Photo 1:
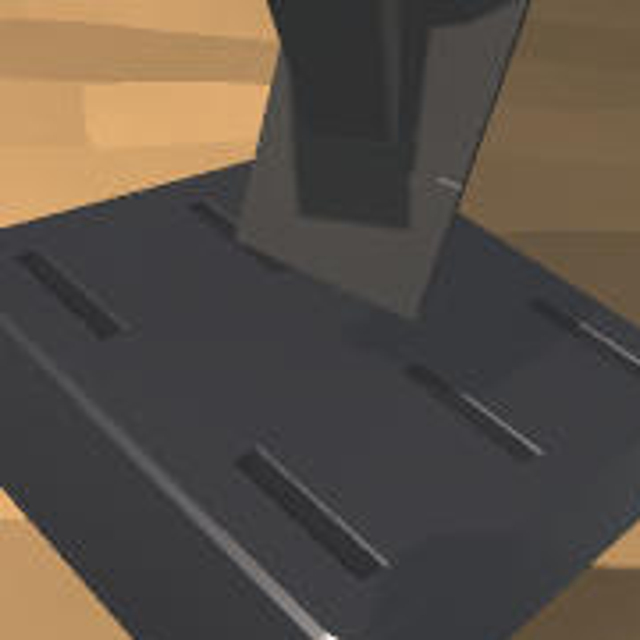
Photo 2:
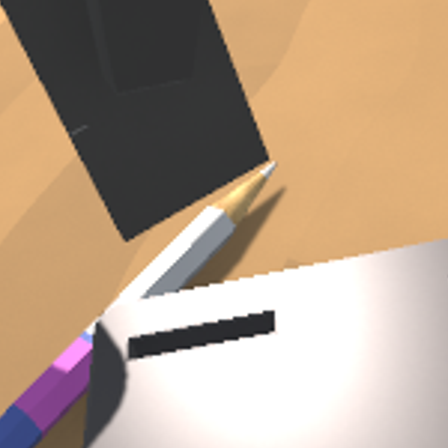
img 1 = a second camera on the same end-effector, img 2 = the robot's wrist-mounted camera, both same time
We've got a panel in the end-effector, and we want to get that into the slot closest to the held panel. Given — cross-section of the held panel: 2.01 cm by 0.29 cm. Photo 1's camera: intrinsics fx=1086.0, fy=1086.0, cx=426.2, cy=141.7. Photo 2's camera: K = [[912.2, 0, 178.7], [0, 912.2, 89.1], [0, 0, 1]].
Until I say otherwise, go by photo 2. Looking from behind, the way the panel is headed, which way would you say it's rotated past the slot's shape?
Counterclockwise.

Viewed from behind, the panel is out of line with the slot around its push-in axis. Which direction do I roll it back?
Clockwise

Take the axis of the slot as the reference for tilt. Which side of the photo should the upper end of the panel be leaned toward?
The right.

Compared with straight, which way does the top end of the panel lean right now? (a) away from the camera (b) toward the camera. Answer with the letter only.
a

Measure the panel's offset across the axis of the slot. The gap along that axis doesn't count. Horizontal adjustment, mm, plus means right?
-5.4 mm

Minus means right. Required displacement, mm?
5.4 mm

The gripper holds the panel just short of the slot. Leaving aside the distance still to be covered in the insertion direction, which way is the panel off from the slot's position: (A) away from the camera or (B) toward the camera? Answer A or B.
B

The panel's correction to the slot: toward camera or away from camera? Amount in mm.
Away from camera, 3.5 mm.
